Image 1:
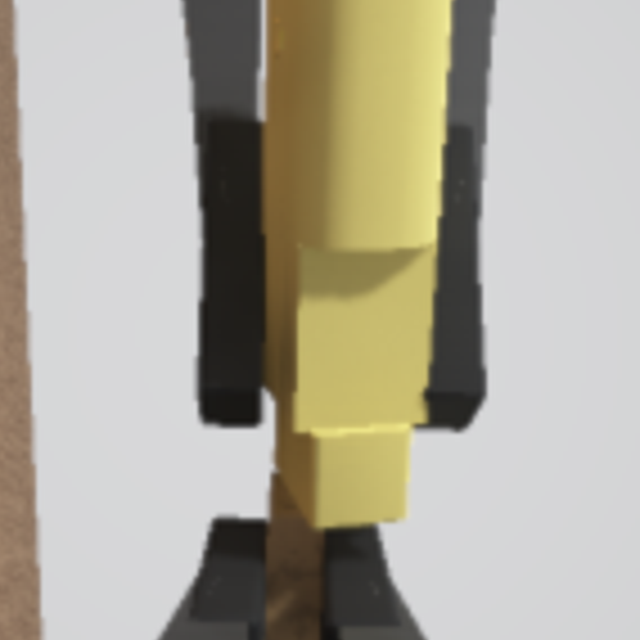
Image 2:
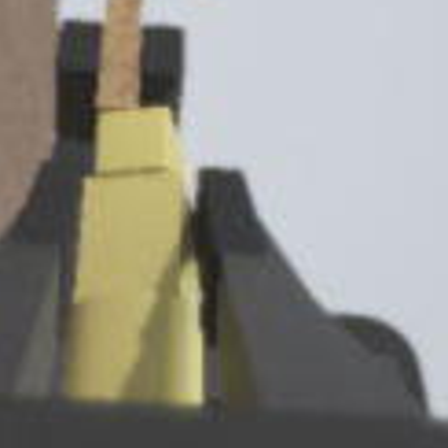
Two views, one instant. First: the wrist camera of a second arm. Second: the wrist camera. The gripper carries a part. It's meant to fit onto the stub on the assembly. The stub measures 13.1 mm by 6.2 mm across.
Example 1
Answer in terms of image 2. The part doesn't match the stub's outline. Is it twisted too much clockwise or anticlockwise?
anticlockwise
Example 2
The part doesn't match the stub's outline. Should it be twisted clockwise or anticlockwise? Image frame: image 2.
clockwise
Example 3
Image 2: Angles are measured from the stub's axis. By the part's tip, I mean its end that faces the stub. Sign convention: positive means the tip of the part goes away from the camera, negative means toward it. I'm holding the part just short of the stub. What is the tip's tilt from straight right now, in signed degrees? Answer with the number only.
-3
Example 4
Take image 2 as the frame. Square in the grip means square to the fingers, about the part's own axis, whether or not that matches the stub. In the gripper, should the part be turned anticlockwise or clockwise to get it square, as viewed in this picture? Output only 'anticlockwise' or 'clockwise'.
clockwise
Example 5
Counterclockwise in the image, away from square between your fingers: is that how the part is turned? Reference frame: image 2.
Yes
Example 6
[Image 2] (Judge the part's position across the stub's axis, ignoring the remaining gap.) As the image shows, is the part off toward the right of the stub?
Yes
